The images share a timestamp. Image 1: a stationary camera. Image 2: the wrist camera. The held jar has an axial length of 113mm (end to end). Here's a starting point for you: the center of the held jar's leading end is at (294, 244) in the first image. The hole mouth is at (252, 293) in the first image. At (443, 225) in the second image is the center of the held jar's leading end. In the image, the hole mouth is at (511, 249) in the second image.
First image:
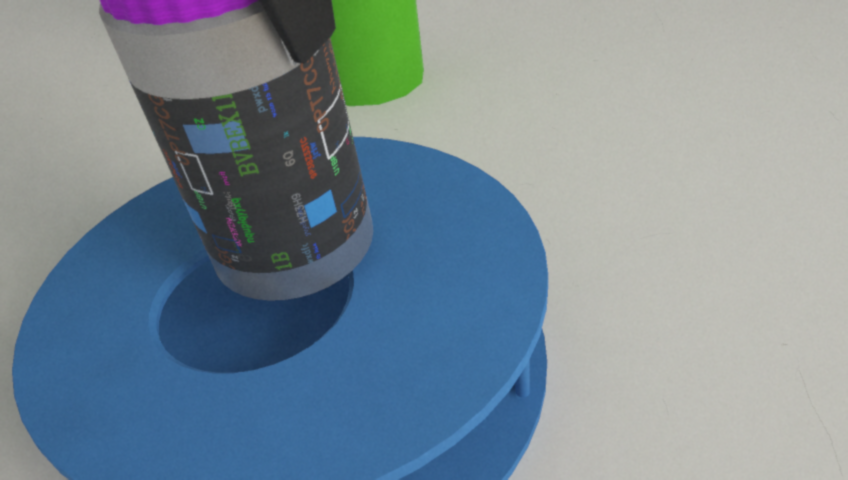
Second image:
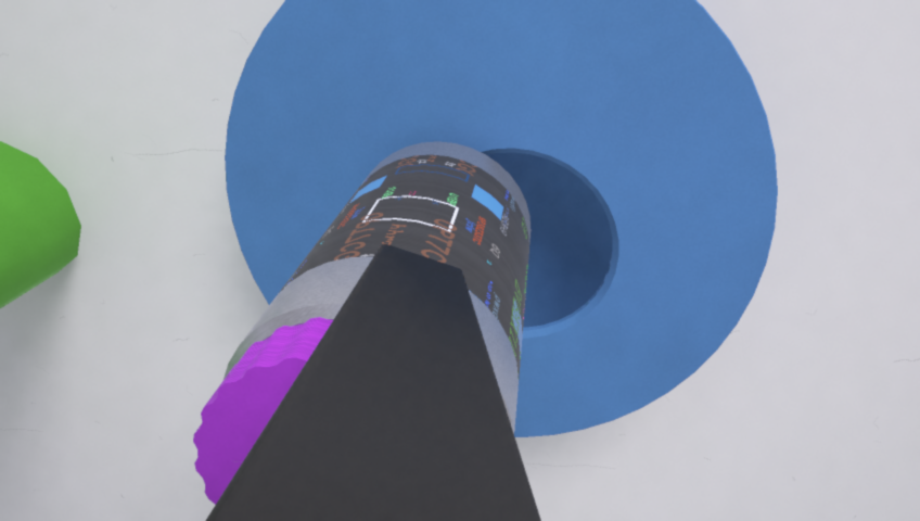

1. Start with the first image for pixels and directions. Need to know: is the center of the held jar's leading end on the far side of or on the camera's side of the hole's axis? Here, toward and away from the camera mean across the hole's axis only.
far side

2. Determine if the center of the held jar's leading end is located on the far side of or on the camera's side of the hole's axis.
far side

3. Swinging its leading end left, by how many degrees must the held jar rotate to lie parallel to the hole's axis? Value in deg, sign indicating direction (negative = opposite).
3

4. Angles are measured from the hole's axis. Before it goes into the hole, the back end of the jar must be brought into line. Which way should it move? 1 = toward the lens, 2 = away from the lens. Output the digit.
2
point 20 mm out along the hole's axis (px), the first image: (237, 250)
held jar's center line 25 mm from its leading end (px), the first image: (277, 191)
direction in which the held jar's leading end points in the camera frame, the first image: [0.12, 0.73, 0.68]
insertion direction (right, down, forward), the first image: [0.10, 0.77, 0.63]
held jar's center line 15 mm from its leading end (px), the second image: (435, 244)
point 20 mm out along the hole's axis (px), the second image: (503, 277)
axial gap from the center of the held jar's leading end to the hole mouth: 4 mm
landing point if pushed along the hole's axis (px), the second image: (445, 221)
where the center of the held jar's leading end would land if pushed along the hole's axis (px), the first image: (296, 251)
